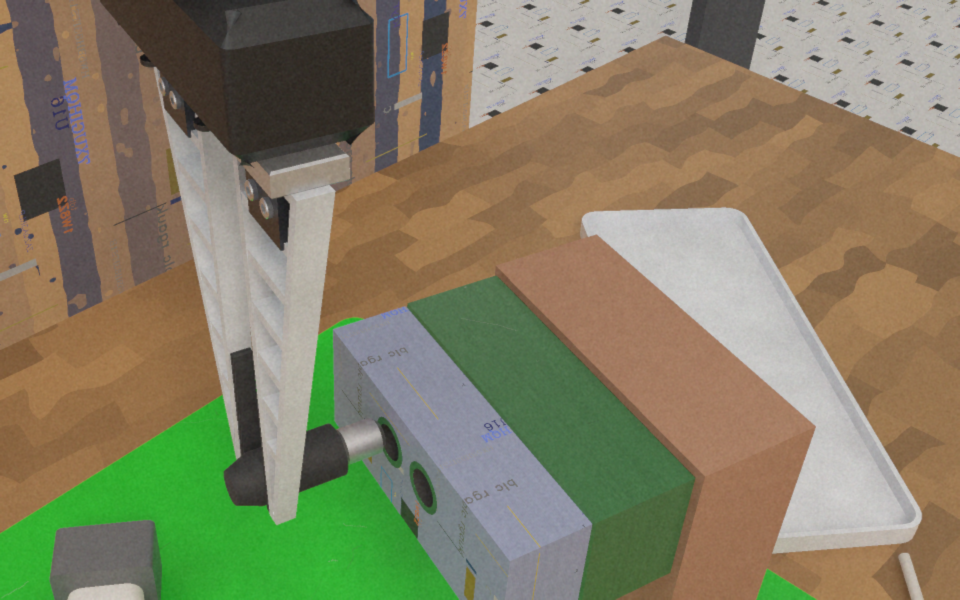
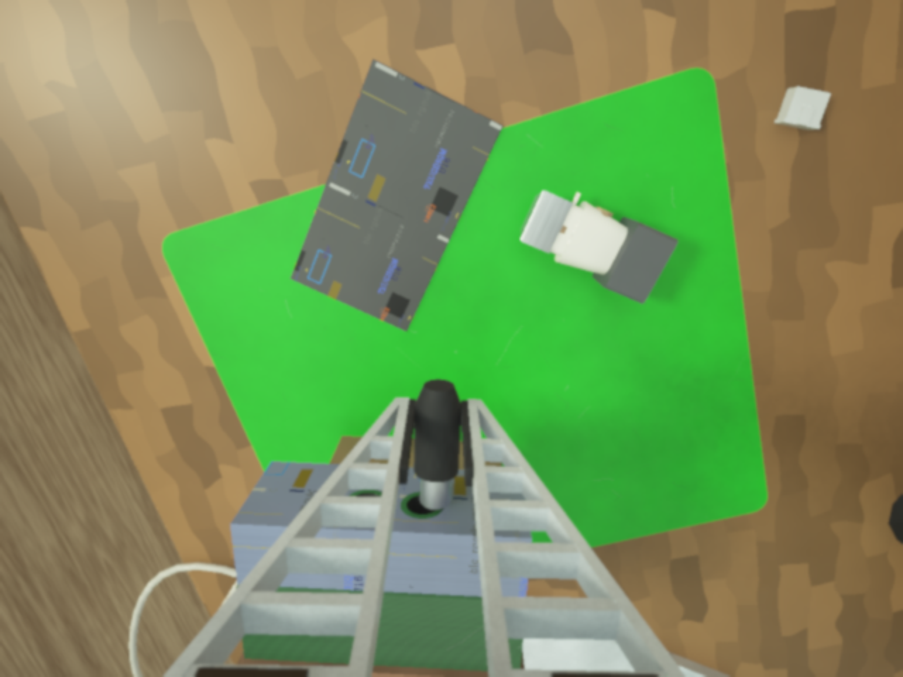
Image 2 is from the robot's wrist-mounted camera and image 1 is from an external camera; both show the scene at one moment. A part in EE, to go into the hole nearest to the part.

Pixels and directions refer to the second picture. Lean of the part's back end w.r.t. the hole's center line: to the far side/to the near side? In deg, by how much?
0.0 degrees
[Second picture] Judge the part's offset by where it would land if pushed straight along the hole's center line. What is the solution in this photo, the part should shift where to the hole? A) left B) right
A
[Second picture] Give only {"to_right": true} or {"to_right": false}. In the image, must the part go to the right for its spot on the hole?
{"to_right": false}
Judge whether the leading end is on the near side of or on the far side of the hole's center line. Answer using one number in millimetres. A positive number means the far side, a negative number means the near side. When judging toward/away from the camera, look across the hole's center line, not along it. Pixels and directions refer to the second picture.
-0.3
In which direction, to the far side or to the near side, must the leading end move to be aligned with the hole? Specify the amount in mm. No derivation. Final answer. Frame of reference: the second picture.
Far side, 0.3 mm
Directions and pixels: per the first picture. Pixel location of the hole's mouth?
[389, 442]
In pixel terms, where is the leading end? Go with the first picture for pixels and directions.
[379, 433]
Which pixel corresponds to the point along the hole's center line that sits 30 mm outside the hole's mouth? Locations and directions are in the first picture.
[294, 478]
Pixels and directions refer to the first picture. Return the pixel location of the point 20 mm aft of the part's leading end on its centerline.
[317, 456]
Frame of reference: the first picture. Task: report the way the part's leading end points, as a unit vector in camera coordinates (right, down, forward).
[0.86, -0.28, 0.44]
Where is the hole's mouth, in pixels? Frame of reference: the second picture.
[422, 504]
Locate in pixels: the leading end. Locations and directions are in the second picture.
[435, 503]
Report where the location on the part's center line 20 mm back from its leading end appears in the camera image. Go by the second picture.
[436, 454]
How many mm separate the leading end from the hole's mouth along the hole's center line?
0.8 mm
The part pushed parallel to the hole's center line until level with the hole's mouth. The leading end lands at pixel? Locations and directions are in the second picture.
[435, 505]
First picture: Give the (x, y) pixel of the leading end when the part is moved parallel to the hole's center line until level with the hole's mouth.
[382, 432]
